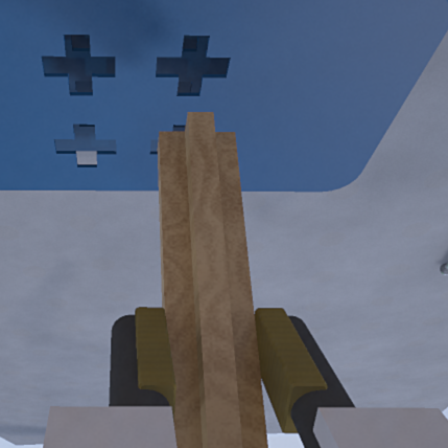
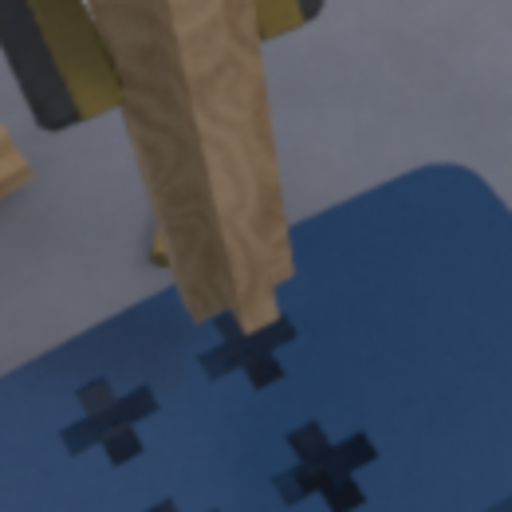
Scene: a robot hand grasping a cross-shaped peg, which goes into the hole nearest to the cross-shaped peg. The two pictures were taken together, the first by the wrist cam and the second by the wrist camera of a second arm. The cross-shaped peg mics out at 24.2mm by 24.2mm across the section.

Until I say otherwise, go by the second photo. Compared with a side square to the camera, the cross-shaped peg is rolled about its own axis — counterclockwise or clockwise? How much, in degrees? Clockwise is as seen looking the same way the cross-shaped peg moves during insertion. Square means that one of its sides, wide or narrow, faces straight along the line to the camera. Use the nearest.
16° counterclockwise
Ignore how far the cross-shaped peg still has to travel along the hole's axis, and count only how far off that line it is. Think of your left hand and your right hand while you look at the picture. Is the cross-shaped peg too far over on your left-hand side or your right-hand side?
It's too far over on the right-hand side.
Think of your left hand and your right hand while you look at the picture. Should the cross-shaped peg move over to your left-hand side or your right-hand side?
It should move over to the left-hand side.
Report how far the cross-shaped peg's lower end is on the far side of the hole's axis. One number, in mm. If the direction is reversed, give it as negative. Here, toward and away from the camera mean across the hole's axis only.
-2.8
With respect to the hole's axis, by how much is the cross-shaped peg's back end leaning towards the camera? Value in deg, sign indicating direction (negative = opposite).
0
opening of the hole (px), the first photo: [192, 67]
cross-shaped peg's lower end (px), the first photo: [195, 140]
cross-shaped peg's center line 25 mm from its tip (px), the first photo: [199, 204]
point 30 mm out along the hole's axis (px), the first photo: [196, 135]
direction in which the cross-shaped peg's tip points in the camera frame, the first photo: [0.00, -0.91, 0.41]
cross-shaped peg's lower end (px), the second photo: [237, 287]
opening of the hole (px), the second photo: [248, 346]
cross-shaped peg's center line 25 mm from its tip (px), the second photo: [221, 217]
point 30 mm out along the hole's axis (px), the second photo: [231, 276]
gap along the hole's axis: 29.3 mm
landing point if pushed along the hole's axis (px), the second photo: [253, 354]
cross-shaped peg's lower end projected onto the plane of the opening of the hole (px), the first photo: [191, 74]
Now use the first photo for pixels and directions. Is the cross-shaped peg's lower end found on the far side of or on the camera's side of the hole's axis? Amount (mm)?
2.8 mm to the far side
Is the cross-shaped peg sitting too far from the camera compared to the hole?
Yes
